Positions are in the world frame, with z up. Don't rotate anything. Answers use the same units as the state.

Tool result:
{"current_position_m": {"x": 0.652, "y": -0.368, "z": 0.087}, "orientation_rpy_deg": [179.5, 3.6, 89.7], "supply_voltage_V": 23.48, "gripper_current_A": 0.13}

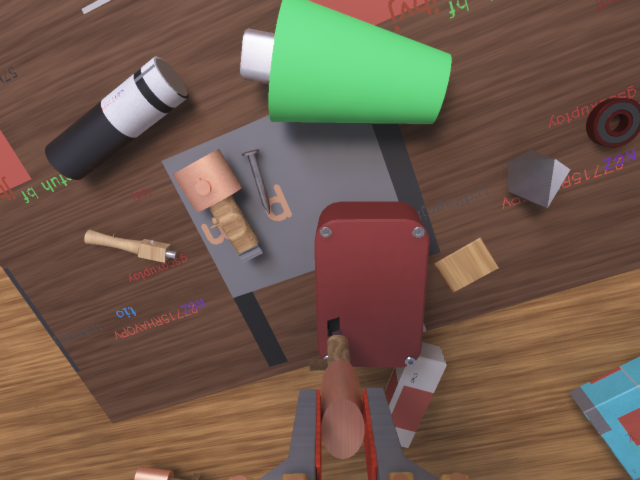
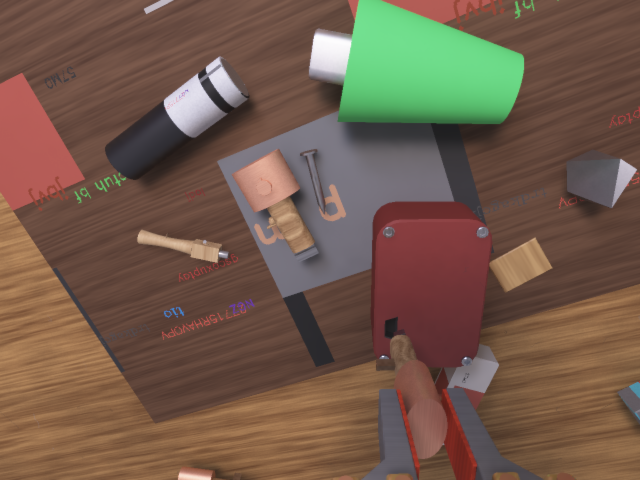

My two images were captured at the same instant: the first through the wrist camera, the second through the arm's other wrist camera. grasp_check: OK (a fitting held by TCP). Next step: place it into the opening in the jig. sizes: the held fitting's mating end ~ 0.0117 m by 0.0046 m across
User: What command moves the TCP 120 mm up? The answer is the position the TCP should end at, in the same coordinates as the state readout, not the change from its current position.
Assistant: {"x": 0.652, "y": -0.368, "z": 0.207}

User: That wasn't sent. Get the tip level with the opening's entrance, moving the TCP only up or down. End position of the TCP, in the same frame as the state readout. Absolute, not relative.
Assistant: {"x": 0.652, "y": -0.368, "z": 0.075}
